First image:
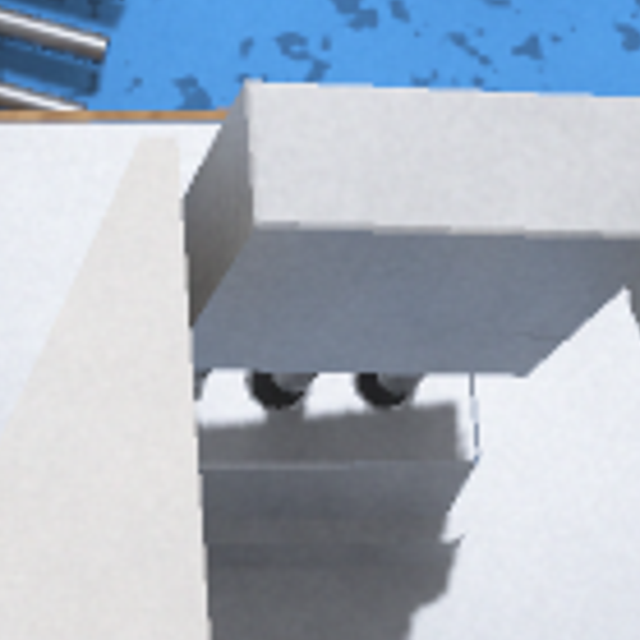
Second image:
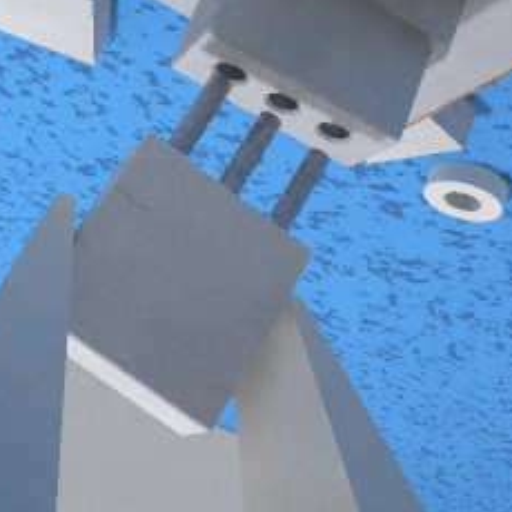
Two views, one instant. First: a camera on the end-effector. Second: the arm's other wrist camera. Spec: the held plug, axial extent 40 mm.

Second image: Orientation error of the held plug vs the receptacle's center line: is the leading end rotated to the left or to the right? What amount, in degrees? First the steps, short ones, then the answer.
Leading end at x=270, y=119
30 mm back along its center line: x=154, y=306
If it were straight, that would be at x=186, y=326
The difference has a component of 37.5 px to the left
At about 8.33 px/mm, that's 37.5 / 8.33 = 4.5 mm
Its rear end leans asin(4.5 / 30) = 9° that way, so its leading end points to the right
Final answer: Right, 9°
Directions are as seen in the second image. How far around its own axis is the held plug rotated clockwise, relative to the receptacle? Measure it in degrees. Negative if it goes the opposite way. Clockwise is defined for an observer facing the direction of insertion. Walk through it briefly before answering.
Across its leading end, its midline runs from x=212, y=75 to x=327, y=162
Matched to the receptacle, that would run from x=213, y=74 to x=326, y=162
So it's rolled about 1° anticlockwise
Final answer: -1
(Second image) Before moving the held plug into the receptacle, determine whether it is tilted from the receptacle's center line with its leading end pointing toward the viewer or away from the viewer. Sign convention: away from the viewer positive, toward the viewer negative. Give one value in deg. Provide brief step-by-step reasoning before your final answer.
If it were straight, the held plug would be seen about 63° from end-on
It's seen about 60° from end-on
Its rear end leans 63 - 60 = 3° toward the viewer, so its leading end points away from the viewer
Final answer: 3
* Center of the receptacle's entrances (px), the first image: x=278, y=380
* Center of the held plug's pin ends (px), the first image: x=292, y=372
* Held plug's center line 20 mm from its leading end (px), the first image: x=367, y=278
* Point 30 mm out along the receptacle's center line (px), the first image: x=317, y=230
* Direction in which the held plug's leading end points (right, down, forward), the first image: [-0.18, 0.43, 0.88]
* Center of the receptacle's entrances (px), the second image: x=282, y=104
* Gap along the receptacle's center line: 2.9 mm
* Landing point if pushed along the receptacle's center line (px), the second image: x=278, y=100
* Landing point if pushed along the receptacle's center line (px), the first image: x=289, y=384
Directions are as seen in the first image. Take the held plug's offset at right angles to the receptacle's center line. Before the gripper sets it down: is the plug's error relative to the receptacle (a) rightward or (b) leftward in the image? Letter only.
a
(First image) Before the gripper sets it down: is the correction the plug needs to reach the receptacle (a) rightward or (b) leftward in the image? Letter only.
b
